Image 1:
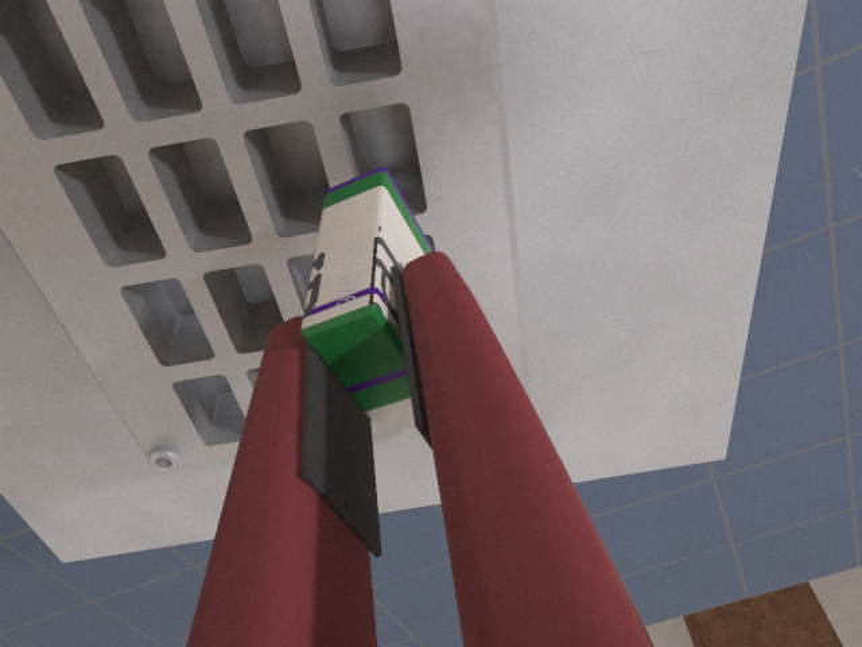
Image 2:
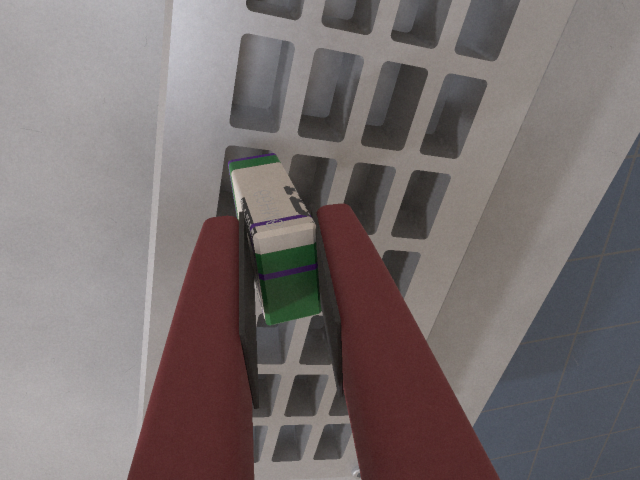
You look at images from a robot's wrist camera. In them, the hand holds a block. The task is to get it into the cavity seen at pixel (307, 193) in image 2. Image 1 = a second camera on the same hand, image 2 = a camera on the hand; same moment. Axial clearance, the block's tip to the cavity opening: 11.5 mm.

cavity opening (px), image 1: (293, 182)
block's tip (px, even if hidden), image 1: (383, 224)
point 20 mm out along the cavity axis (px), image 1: (282, 248)
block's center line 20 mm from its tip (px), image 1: (378, 309)
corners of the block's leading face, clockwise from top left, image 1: (331, 190), (382, 168), (432, 255), (384, 273)
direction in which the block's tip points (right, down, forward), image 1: [-0.01, -0.68, 0.74]
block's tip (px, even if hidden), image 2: (257, 195)
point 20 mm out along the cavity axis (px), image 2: (323, 238)
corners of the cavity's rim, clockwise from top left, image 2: (292, 153), (338, 159), (320, 230), (277, 226)
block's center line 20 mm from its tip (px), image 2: (276, 243)
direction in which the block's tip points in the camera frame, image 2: [-0.28, -0.50, 0.82]
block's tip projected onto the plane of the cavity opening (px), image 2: (252, 172)
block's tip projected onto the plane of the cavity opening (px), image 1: (382, 188)

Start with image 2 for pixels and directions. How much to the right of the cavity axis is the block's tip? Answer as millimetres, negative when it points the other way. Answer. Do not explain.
-11

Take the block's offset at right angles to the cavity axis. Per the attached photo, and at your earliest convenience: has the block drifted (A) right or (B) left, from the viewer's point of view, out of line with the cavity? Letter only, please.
B

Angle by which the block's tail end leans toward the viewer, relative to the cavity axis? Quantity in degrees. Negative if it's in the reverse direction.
1.1

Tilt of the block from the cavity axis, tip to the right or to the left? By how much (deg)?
4.9 degrees left

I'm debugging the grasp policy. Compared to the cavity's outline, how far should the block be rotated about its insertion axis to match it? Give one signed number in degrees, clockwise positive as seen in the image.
16.1°

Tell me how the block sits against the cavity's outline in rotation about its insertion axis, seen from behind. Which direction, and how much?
Counterclockwise, 16.1 degrees

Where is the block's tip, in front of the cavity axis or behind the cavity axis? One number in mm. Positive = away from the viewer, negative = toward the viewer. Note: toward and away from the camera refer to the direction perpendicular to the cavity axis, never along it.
-10

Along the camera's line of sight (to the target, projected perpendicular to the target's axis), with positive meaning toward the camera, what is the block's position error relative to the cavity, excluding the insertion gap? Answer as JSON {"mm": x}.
{"mm": 10}

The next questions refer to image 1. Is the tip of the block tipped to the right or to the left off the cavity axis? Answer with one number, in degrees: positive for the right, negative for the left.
2.9
